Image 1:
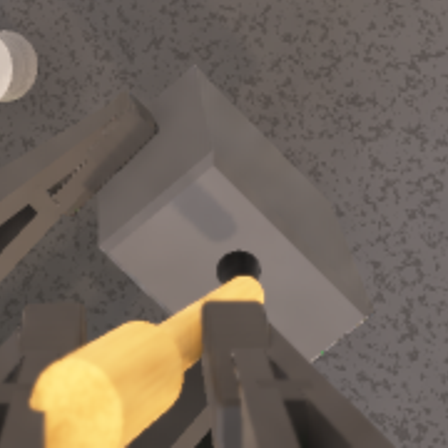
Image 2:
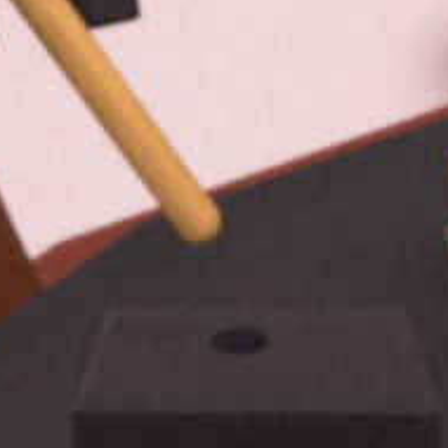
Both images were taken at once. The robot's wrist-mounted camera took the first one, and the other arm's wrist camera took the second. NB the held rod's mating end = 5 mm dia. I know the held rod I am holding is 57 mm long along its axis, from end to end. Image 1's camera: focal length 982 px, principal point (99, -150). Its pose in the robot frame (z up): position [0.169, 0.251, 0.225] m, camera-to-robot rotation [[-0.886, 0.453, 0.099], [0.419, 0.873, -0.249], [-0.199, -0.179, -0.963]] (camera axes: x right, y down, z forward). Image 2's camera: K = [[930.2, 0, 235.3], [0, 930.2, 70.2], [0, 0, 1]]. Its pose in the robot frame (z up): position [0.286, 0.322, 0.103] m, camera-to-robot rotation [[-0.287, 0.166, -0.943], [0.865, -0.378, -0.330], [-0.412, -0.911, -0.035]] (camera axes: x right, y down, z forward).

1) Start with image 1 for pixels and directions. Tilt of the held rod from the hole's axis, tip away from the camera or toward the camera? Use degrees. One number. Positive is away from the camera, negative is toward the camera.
+30

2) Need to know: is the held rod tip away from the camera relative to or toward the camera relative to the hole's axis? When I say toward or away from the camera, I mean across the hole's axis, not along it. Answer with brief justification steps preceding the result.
Image 1: tip at (249, 293), hole at (238, 270)
Image 2: tip at (211, 239), hole at (239, 340)
Let g be the gap along the axis, d the offset away from image 1's camera, and s the offset to the right in image 1
s ≈ 0.8 mm
In image 1 it looks 3.0 mm out along the axis: 0.58 g + 0.81 d = 3.0
In image 2 it looks 11.0 mm out along the axis: 0.9 g - 0.23 d + 0.37 s = 11.0
Solving: g = 10.9 mm, d = -4.1 mm
Final answer: Toward

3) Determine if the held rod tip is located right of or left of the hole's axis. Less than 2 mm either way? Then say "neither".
neither

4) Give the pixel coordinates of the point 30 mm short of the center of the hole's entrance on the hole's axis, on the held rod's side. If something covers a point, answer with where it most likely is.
(273, 432)

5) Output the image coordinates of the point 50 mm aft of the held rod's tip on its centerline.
(105, 393)

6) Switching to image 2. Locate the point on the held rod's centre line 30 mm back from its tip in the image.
(52, 19)

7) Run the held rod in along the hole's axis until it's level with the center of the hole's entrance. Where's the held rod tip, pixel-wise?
(212, 329)

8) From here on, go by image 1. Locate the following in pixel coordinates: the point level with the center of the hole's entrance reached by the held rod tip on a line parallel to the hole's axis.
(238, 244)
